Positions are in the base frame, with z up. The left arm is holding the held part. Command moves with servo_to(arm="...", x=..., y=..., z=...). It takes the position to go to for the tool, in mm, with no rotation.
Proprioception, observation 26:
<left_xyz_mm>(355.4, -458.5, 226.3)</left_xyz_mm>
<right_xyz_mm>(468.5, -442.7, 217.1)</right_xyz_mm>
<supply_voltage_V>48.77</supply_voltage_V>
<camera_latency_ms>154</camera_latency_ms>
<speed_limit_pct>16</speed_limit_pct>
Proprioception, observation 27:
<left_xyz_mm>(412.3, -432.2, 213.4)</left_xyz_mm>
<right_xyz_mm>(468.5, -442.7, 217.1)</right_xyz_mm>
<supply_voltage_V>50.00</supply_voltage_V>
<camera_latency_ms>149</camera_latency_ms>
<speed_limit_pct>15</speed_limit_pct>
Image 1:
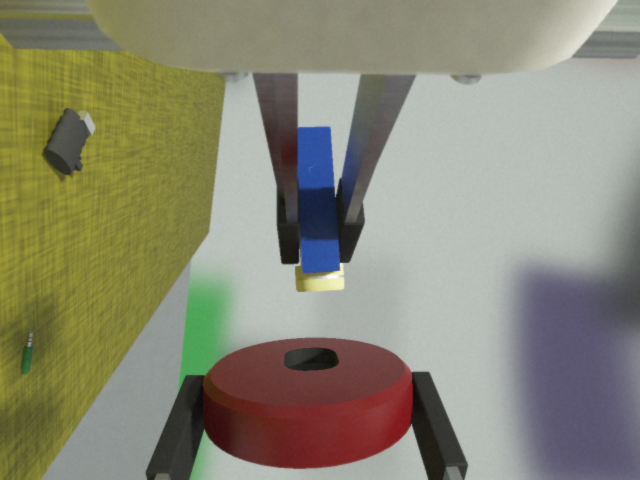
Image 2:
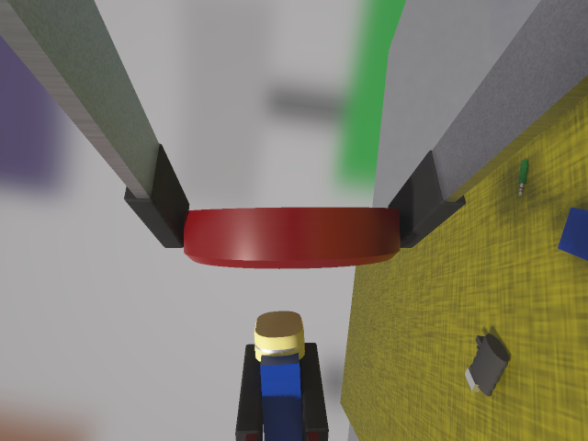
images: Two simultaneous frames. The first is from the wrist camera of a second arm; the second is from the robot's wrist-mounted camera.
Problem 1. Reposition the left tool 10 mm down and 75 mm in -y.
servo_to(arm="left", x=412.3, y=-507.2, z=203.4)
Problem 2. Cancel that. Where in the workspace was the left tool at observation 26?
(355.4, -458.5, 226.3)
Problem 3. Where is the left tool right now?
(412.3, -432.2, 213.4)
